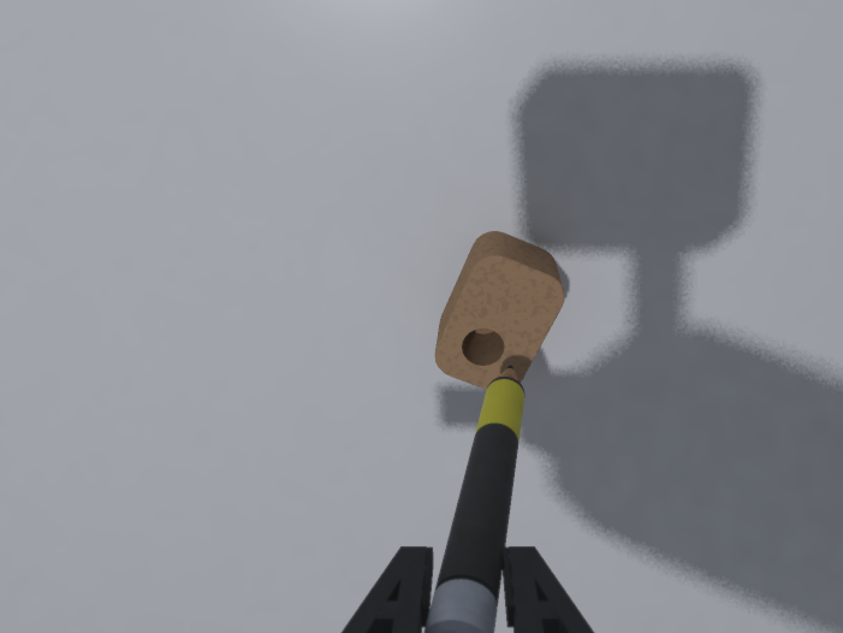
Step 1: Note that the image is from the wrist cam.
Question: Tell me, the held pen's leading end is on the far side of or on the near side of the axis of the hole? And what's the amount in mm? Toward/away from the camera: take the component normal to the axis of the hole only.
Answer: 3.1 mm to the far side

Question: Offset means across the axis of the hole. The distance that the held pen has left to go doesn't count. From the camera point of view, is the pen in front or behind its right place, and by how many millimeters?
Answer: Behind, 3.1 mm

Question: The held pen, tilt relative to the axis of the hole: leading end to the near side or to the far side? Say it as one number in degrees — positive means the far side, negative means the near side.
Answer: 6
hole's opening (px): [483, 347]
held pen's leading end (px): [510, 366]
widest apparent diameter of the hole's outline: 42 px
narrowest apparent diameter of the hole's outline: 37 px
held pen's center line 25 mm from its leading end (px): [502, 407]
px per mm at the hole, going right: 3.3
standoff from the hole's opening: 6.7 mm
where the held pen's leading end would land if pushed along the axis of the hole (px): [509, 355]
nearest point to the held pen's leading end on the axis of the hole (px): [483, 358]
